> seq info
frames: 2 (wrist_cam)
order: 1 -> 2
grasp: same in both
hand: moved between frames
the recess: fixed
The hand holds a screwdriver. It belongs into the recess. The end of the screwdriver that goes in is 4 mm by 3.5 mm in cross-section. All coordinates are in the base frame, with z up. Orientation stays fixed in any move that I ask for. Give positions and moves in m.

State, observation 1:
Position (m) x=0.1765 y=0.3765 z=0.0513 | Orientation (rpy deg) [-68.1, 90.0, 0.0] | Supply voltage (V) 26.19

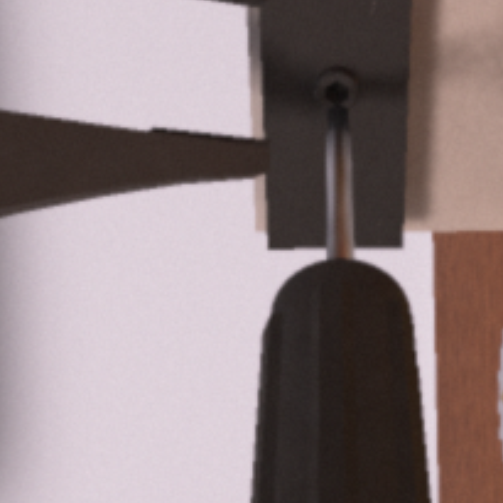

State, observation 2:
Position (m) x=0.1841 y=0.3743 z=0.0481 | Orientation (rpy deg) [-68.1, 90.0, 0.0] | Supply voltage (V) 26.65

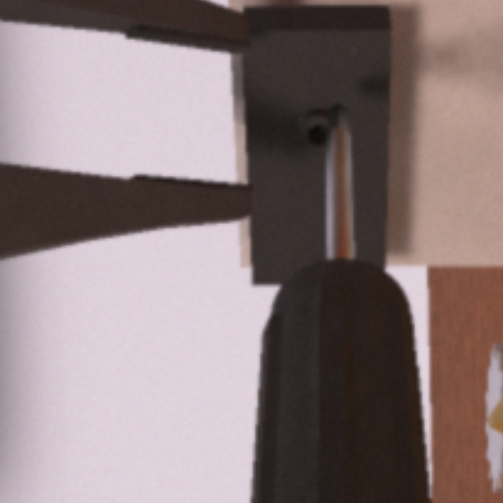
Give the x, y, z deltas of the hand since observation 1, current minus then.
x=0.0076 y=-0.0022 z=-0.0032
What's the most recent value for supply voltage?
26.65 V
